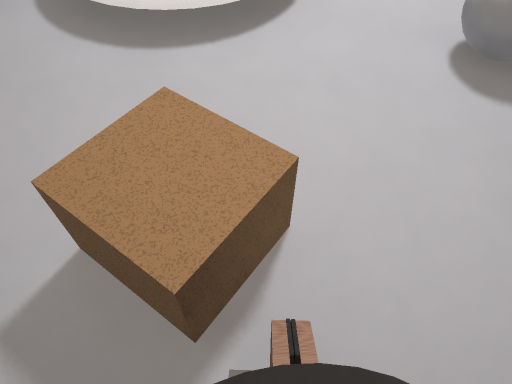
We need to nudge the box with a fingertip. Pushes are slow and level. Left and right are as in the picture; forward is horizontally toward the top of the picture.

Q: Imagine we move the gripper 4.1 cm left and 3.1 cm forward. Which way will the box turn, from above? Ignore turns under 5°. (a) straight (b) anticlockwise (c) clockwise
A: c
